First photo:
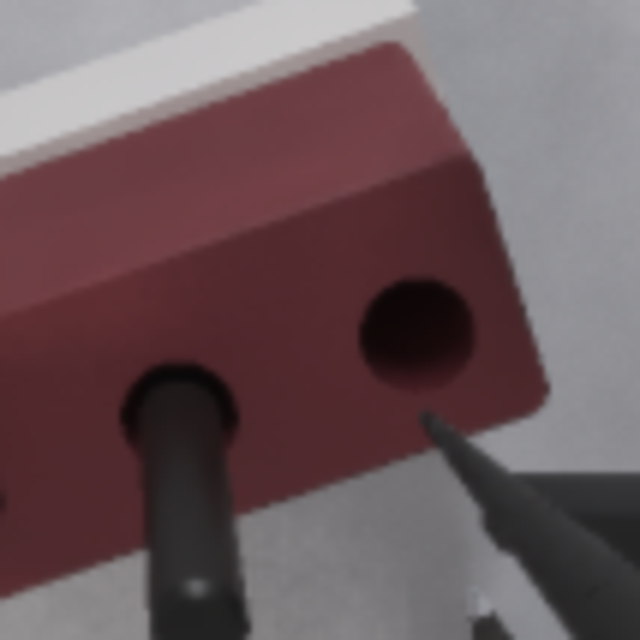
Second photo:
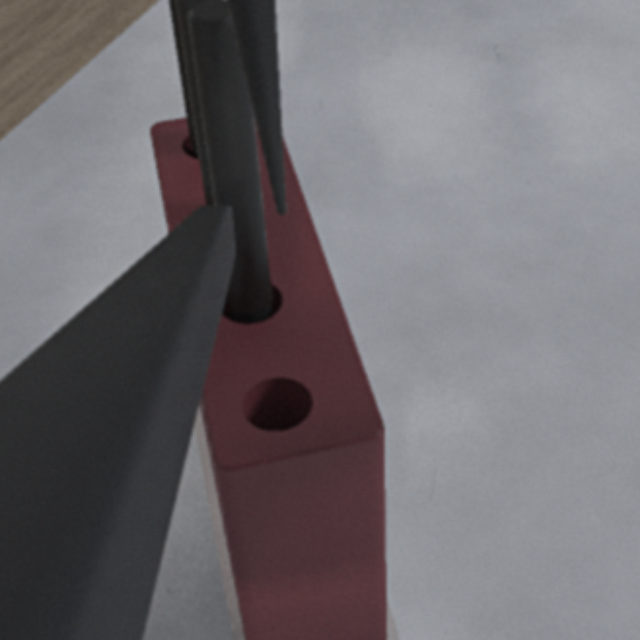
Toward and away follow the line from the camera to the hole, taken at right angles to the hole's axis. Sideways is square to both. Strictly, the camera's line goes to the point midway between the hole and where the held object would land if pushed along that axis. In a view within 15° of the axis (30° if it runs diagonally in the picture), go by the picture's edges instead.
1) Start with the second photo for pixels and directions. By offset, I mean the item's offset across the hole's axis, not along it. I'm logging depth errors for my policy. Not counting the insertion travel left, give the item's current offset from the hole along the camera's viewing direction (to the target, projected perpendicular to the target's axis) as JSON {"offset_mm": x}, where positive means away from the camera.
{"offset_mm": 3}
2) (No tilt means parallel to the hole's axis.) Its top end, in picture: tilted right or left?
left
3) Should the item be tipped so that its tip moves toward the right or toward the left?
Its tip should move toward the left.
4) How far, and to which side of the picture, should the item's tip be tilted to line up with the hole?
2° to the left
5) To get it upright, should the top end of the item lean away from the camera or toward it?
away
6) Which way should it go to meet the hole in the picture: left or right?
Left
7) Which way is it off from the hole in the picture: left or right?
Right
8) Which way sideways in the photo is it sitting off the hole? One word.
right
